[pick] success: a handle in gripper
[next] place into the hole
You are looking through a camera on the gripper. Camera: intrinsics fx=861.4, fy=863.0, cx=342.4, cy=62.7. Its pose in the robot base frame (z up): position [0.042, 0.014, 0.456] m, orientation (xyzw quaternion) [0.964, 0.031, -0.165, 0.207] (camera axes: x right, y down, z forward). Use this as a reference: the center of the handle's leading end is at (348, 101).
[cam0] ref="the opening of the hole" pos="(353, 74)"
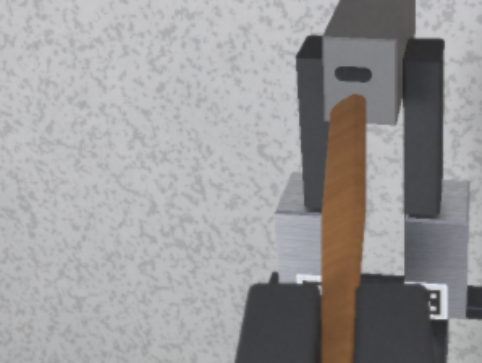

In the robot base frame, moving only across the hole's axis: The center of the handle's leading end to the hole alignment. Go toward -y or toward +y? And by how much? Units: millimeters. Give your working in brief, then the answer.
Move to the right ≈ -1.4 mm, along [0.94, -0.30, -0.17]
Move further from the camera ≈ 6.1 mm, along [-0.30, -0.95, 0.05]
y: -1.4 × -0.3 + 6.1 × -0.95 = -5.4 mm
Final answer: -y, 5.4 mm
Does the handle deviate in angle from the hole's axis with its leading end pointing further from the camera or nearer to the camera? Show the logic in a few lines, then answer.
If it were straight, the handle would be seen about 28° from end-on
It's seen about 26° from end-on
Its tail end leans 28 - 26 = 2° nearer to the camera, so its leading end points further from the camera
Final answer: further
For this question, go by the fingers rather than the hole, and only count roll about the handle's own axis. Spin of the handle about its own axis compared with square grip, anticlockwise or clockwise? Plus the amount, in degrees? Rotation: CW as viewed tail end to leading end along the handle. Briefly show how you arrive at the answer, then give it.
Across its leading end, its midline runs from (338, 106) to (358, 95)
Square in the fingers, that would run from (336, 101) to (359, 101)
So it's rolled about 31° anticlockwise
Final answer: anticlockwise, 31°
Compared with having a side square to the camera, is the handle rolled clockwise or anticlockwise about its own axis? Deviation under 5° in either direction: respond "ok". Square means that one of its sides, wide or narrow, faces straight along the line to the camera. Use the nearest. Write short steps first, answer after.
Across its leading end, its midline runs from (338, 106) to (358, 95)
Square to the camera, that would run from (336, 100) to (359, 101)
So it's rolled about 34° anticlockwise
Final answer: anticlockwise
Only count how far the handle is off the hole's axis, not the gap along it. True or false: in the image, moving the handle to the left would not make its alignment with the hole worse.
True
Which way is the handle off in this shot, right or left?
It's off to the right.
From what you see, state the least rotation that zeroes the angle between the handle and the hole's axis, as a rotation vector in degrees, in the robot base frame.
[0, -8, 0]
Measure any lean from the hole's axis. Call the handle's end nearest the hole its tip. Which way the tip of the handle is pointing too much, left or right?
It points too much to the left.
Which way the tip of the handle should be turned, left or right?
It should be turned to the right.
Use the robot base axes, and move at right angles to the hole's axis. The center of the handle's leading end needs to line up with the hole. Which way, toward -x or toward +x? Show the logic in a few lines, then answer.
Move to the right ≈ -1.4 mm, along [0.94, -0.30, -0.17]
Move further from the camera ≈ 6.1 mm, along [-0.30, -0.95, 0.05]
x: -1.4 × 0.94 + 6.1 × -0.3 = -3.1 mm
Final answer: -x
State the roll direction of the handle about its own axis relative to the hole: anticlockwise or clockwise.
anticlockwise
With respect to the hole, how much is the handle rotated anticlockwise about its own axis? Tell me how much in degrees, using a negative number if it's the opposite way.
31
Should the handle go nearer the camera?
No
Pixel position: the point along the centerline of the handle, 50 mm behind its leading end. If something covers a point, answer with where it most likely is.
(344, 190)
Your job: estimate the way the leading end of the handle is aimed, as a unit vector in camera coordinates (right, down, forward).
[0.03, -0.40, 0.91]
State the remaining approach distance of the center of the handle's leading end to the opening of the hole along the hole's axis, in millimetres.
31.1 mm
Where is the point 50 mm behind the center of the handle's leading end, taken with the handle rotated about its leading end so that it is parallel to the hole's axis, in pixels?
(318, 190)
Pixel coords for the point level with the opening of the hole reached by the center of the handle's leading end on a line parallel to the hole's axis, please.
(362, 60)
